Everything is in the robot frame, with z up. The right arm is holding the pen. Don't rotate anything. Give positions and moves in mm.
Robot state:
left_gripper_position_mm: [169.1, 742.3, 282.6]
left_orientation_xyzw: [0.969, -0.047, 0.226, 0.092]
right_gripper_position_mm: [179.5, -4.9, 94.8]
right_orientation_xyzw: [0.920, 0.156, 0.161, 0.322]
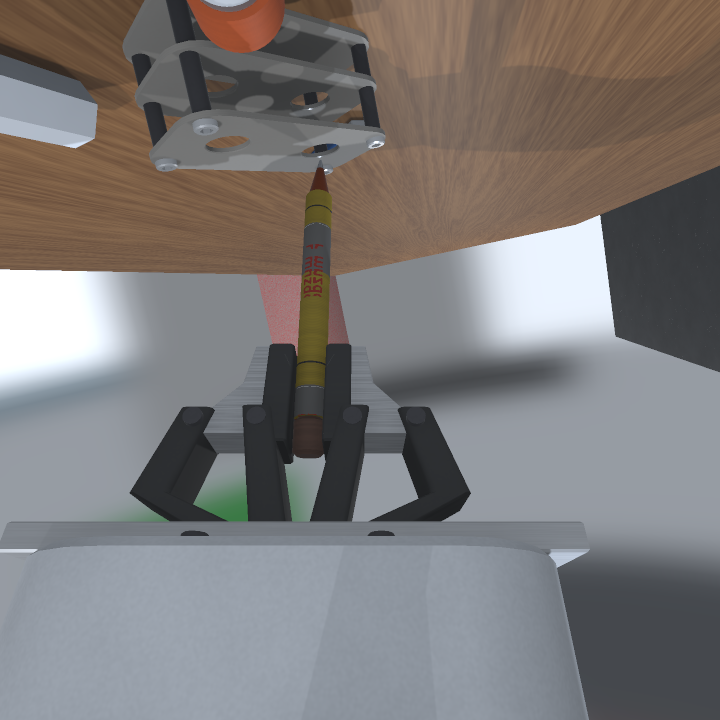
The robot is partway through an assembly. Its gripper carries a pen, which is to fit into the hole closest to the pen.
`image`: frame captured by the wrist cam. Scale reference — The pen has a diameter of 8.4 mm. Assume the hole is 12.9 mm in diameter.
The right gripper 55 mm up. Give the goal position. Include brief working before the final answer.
Now at [179.5, -4.9, 94.8]
Move by [0.0, 0.0, 55.0]
x: 179.5 + 0.0 = 179.5
y: -4.9 + 0.0 = -4.9
z: 94.8 + 55.0 = 149.8
Final answer: [179.5, -4.9, 149.8]
